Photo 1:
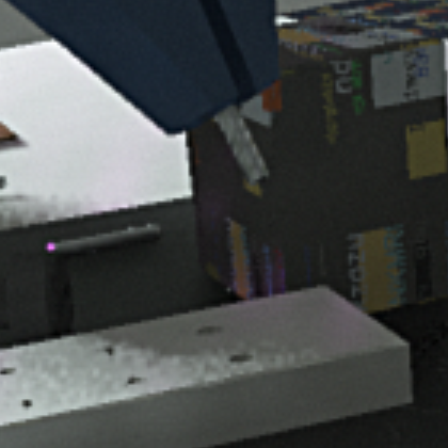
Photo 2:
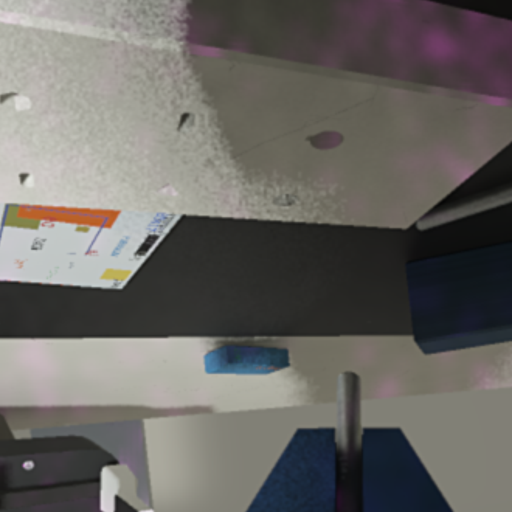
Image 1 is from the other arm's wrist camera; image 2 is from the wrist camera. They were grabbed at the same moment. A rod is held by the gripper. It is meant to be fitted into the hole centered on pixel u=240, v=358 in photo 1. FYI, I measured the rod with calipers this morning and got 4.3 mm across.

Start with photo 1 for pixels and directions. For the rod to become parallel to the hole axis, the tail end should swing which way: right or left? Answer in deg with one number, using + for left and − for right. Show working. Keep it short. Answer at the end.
Tip at [260, 182]
10 mm back along its center line: [236, 133]
If it were straight, that would be at [255, 129]
The difference has a component of 19.0 px left
At about 5.42 px/mm, that's 19.0 / 5.42 = 3.5 mm
Its tail end leans asin(3.5 / 10) = 20° that way, so its tip points right
Answer: -20
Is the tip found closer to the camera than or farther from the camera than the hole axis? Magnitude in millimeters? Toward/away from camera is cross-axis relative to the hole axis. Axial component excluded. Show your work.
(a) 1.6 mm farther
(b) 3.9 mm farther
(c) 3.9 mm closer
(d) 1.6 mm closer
Photo 1: tip at [260, 182], hole at [240, 358]
Photo 2: tip at [348, 375], hole at [285, 200]
Let g be the gap along the axis, d the offset away from photo 1's camera, and s the offset to the right in photo 1
s ≈ 7.0 mm
In photo 1 it looks 32.2 mm out along the axis: 0.94 g + 0.34 d = 32.2
In photo 2 it looks 30.4 mm out along the axis: 0.91 g - 0.33 d + 0.26 s = 30.4
Solving: g = 32.8 mm, d = 3.9 mm
Answer: b
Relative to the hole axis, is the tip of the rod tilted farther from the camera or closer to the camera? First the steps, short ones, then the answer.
If it were straight, the rod would be seen about 76° from end-on
It's seen about 91° from end-on
Its tail end leans 91 - 76 = 15° farther from the camera, so its tip points closer to the camera
Answer: Closer
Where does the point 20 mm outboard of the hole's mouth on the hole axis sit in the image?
[230, 258]
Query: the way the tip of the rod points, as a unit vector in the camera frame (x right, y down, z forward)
[0.45, 0.89, 0.10]
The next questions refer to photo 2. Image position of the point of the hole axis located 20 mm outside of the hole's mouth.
[297, 309]
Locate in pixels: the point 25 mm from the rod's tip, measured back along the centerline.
[349, 502]
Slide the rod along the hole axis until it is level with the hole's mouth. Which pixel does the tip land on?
[328, 199]
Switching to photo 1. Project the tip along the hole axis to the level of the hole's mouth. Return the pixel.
[276, 348]
